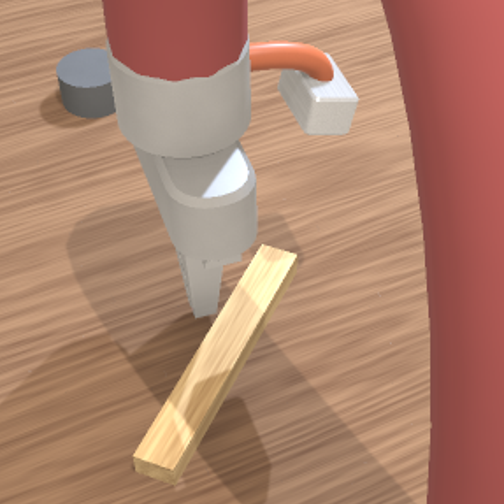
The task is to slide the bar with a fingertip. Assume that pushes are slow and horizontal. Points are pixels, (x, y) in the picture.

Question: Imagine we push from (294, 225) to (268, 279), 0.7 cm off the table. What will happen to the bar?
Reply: It slides along with almost no turn.
